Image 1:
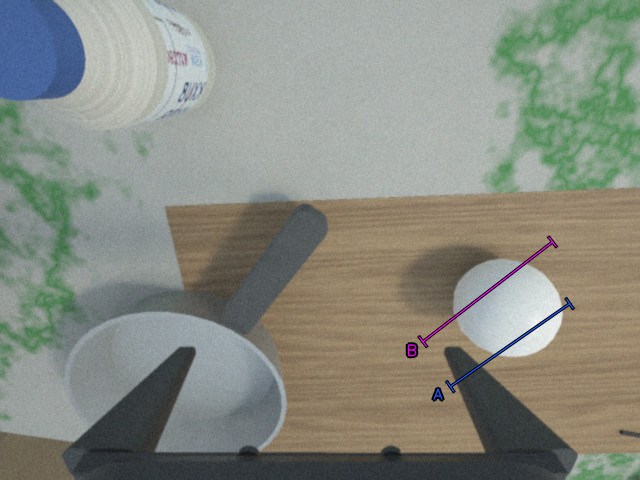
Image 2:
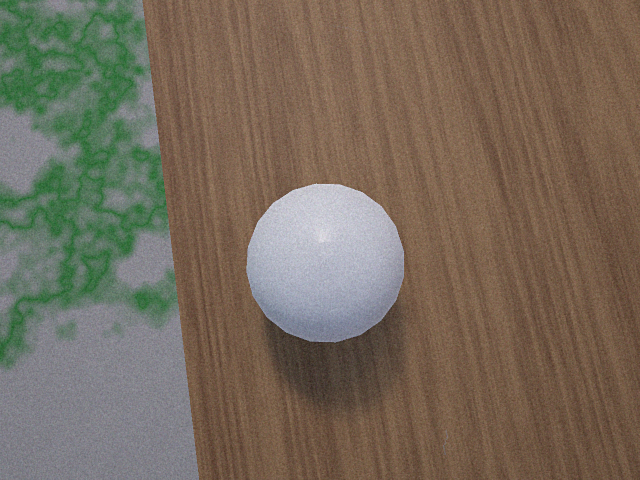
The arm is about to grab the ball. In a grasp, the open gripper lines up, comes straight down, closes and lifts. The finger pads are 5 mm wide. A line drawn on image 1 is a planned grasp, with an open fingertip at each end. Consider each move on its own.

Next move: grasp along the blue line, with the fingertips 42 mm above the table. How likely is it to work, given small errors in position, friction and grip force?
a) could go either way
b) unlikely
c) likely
b

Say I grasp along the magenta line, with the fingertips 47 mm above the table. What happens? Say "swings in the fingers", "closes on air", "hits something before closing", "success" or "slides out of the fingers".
closes on air
